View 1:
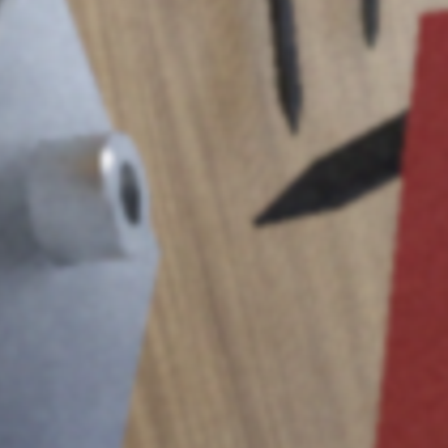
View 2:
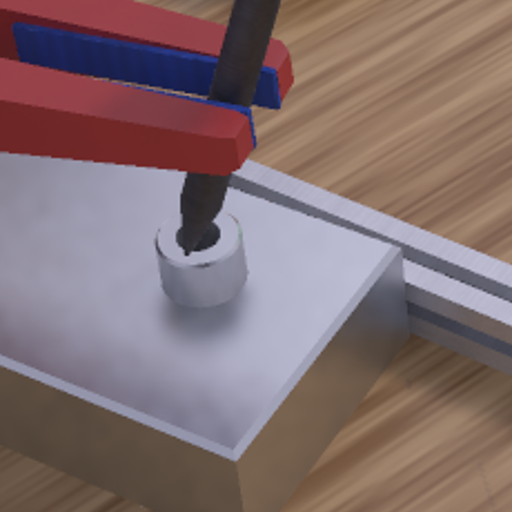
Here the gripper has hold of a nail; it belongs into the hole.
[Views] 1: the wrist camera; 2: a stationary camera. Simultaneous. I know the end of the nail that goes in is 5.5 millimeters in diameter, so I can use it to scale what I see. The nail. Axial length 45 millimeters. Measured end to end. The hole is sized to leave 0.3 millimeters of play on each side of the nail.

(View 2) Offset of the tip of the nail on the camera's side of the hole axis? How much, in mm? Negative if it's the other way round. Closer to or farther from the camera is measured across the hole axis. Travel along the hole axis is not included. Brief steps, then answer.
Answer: View 2: tip at [186, 253], hole at [198, 235]
View 1: tip at [254, 224], hole at [130, 194]
Let g be the gap along the axis, d the offset away from view 2's camera, and s the offset to the right in view 2
s ≈ -1.9 mm
In view 2 it looks -2.1 mm out along the axis: 0.73 g + 0.68 d = -2.1
In view 1 it looks 11.4 mm out along the axis: 0.95 g - 0.3 d + 0.07 s = 11.4
Solving: g = 8.3 mm, d = -12.0 mm
Final answer: 12.0
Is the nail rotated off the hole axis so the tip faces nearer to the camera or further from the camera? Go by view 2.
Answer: nearer
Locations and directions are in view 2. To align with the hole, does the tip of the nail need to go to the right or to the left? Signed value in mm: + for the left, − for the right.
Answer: -1.9
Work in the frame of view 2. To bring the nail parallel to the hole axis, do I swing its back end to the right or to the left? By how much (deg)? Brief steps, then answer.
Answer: Tip at [186, 253]
30 mm back along its center line: [240, 61]
If it were straight, that would be at [158, 75]
The difference has a component of 84.0 px to the right
At about 8.17 px/mm, that's 84.0 / 8.17 = 10.3 mm
Its back end leans asin(10.3 / 30) = 20° that way, so its tip points to the left
Final answer: left, 20°
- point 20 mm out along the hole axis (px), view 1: [345, 165]
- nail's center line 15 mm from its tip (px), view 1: [388, 151]
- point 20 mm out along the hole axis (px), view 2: [180, 123]
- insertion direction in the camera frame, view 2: [0.08, 0.81, 0.58]
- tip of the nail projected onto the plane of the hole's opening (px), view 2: [193, 300]
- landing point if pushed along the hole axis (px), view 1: [172, 234]
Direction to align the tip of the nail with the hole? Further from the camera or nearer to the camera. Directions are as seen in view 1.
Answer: nearer
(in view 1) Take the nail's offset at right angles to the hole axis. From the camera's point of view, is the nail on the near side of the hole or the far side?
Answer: The far side.
